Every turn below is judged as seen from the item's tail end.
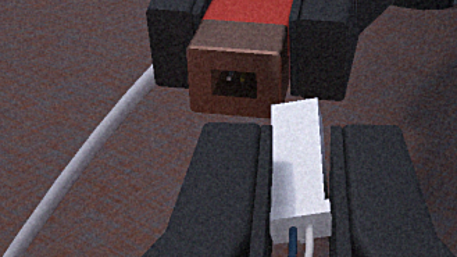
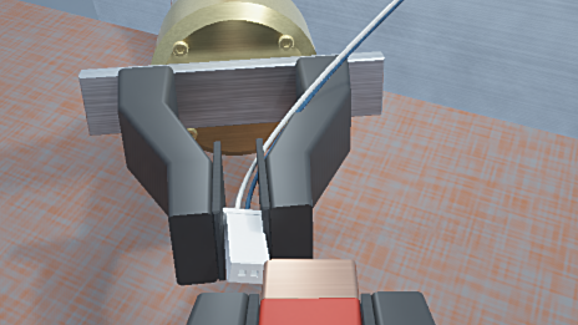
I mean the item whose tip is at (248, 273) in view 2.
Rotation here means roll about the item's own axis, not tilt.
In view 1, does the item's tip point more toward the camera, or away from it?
away
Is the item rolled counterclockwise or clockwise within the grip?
counterclockwise
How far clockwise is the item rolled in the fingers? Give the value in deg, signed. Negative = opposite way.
-11
